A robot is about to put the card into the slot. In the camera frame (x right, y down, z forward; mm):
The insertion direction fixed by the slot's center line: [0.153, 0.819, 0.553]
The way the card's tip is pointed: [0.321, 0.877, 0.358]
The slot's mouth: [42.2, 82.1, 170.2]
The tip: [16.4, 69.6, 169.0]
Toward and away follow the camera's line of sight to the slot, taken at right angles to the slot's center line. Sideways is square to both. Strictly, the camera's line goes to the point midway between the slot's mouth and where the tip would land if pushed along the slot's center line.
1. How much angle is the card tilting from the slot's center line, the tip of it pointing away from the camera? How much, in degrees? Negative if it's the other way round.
-11

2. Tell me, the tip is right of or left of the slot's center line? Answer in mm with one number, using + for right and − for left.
-24.1

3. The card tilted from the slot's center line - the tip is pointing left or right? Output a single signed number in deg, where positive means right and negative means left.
11

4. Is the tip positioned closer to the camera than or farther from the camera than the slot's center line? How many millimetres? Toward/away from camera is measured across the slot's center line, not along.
farther, 4.8 mm
